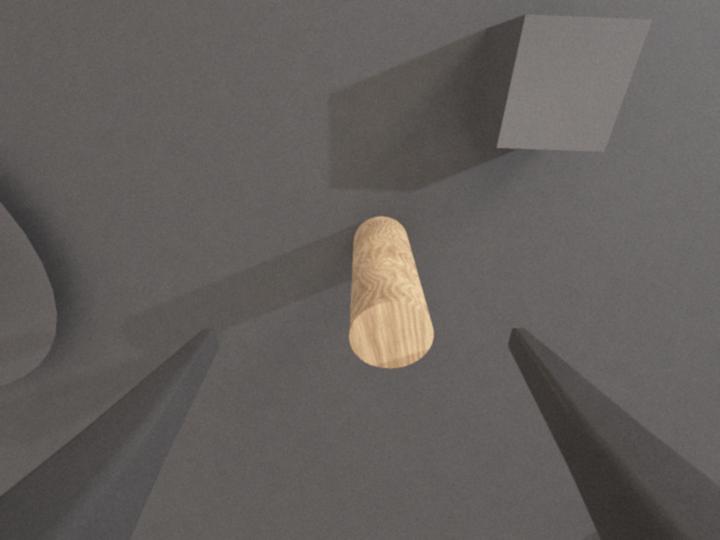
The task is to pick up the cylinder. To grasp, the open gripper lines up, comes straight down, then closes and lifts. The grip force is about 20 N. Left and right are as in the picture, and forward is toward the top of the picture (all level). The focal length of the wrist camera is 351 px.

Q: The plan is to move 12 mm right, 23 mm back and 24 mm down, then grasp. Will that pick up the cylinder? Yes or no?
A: No
